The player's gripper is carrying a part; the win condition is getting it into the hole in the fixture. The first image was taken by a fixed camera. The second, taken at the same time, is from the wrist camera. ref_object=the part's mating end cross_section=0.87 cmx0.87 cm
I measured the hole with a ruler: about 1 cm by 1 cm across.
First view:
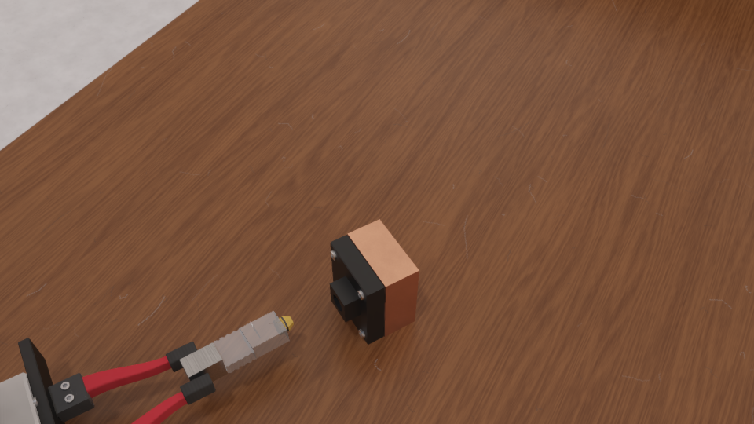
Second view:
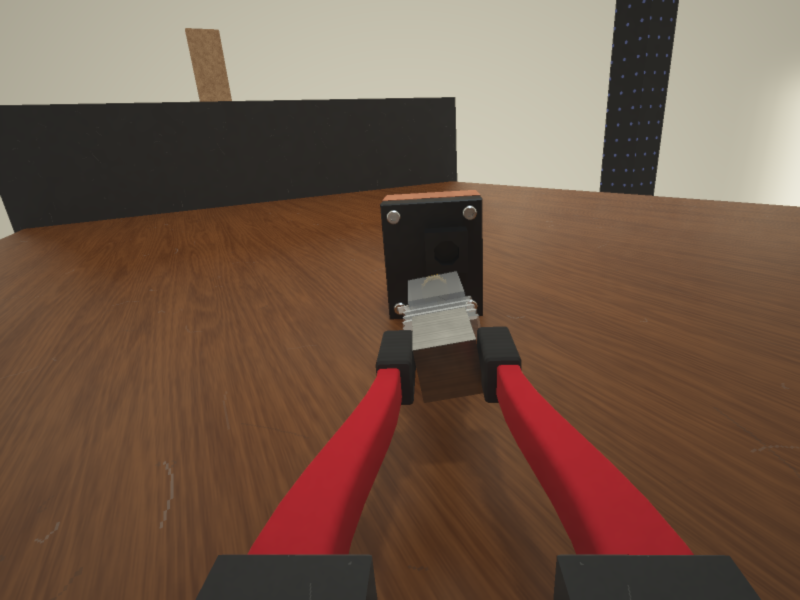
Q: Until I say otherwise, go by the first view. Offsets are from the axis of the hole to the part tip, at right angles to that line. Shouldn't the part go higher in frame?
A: No

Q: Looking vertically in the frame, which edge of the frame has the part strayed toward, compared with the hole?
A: The top edge

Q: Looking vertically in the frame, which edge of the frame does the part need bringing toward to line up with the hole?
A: The bottom edge

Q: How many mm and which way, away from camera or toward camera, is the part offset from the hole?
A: 7 mm away from the camera.

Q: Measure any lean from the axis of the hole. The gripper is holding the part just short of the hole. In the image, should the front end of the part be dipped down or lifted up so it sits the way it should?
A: down

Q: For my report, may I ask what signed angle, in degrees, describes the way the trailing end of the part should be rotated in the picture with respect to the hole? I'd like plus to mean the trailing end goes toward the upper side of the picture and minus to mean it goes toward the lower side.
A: +2°

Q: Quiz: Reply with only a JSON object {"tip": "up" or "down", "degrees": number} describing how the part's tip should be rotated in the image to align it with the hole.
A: {"tip": "down", "degrees": 2}
